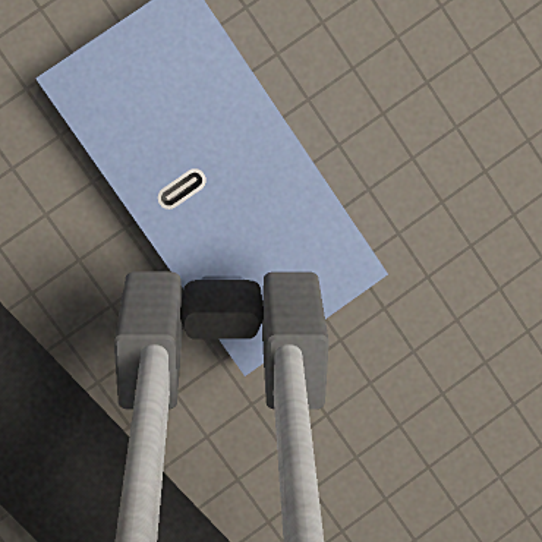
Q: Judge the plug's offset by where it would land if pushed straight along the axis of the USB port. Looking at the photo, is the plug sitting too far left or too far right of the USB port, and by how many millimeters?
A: Too far right, 7 mm
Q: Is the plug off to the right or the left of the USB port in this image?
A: The right
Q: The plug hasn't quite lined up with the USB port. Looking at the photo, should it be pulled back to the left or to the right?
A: It should be pulled back to the left.
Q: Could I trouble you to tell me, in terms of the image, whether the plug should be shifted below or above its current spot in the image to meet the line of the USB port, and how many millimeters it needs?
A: Above, 17 mm
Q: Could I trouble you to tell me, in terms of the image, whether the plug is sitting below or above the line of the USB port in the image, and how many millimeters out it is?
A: Below, 17 mm
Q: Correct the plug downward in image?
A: No
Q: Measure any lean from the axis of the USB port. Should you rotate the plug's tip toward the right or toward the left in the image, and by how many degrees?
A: Toward the left, 6°
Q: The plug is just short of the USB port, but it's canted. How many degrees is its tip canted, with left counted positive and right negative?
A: -6°
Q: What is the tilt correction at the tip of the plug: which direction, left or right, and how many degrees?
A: Left, 6°
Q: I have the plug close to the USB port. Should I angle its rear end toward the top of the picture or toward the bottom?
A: Top
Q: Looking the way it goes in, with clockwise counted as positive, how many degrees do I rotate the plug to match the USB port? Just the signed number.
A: -34
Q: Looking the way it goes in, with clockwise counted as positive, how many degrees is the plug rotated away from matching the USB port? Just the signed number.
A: +34
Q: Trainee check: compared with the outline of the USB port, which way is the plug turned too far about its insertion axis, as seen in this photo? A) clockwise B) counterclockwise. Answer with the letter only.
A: A
